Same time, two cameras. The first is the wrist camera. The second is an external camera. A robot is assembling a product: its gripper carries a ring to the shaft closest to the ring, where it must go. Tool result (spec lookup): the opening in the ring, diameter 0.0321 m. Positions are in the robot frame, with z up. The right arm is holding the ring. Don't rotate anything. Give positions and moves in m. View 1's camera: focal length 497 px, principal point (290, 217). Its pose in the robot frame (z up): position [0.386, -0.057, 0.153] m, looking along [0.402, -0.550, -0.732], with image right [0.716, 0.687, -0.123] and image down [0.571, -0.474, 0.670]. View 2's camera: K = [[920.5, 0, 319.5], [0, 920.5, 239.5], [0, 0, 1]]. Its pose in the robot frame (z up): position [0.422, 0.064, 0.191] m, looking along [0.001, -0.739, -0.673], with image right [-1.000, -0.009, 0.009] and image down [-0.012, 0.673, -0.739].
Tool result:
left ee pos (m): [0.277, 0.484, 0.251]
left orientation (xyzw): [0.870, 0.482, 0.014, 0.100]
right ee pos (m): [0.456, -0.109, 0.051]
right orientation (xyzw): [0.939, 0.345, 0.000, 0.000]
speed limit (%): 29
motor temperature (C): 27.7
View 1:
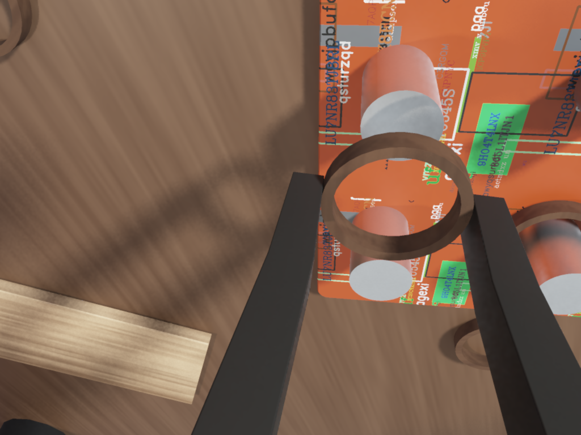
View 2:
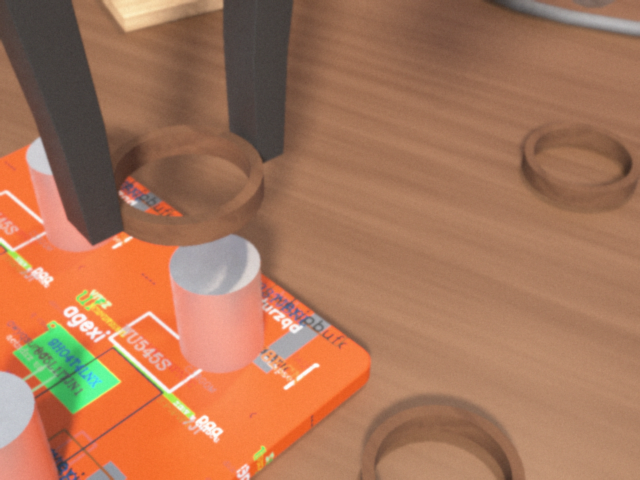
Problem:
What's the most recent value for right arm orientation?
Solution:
[0.939, 0.345, 0.000, 0.000]
